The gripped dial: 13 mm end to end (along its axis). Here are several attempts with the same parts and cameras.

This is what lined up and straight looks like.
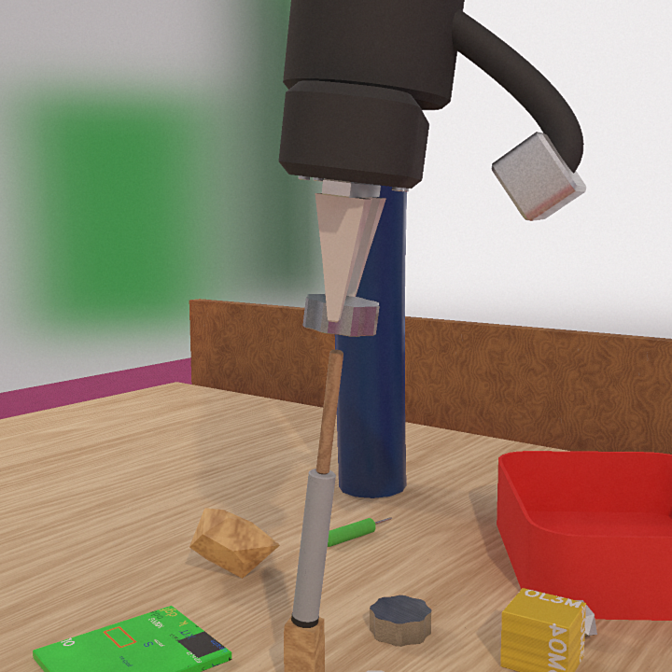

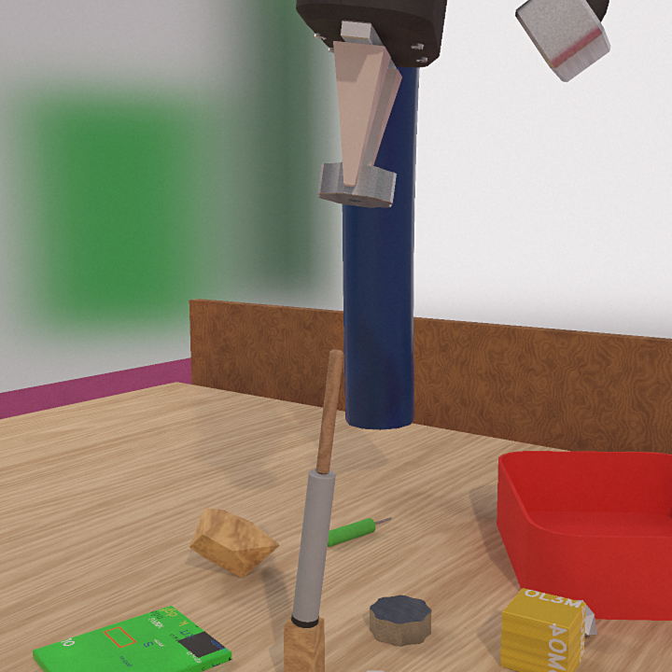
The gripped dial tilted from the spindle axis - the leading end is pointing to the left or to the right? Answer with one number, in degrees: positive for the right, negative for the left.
-0.8
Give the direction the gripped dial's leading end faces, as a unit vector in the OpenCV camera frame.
[-0.13, 0.99, 0.02]
